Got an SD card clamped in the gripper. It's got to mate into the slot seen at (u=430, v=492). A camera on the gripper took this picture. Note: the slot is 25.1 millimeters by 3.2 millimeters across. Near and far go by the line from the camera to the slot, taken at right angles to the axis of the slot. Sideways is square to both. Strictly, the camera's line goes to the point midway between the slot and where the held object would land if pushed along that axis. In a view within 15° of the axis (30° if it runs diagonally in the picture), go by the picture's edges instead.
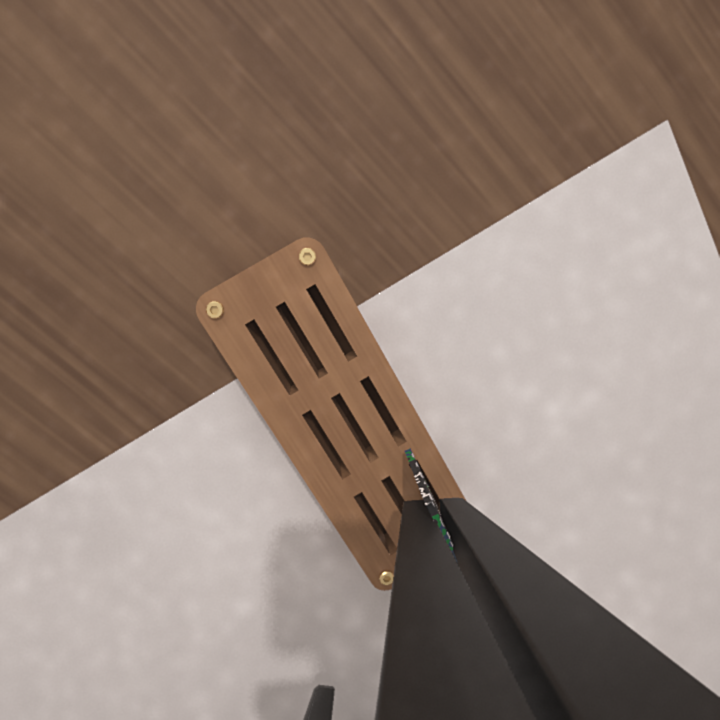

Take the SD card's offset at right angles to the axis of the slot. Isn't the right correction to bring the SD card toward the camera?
No

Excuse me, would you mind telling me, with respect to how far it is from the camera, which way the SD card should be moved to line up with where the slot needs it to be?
Farther from the camera

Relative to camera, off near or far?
Near

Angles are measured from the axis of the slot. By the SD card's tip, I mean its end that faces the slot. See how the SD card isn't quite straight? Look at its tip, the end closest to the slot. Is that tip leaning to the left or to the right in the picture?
Right

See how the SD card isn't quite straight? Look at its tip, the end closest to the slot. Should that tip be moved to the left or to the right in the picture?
Left

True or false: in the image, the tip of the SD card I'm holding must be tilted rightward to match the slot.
False

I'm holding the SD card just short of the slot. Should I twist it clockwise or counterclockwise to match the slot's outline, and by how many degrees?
Counterclockwise, 5 degrees.

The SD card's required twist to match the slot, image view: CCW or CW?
CCW

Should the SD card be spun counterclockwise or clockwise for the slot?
Counterclockwise

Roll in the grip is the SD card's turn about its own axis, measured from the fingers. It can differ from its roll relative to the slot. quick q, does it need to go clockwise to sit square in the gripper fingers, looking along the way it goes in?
yes

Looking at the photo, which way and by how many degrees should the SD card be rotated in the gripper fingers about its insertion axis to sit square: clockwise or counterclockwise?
clockwise, 23°

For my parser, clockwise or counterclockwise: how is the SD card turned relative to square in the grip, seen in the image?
counterclockwise
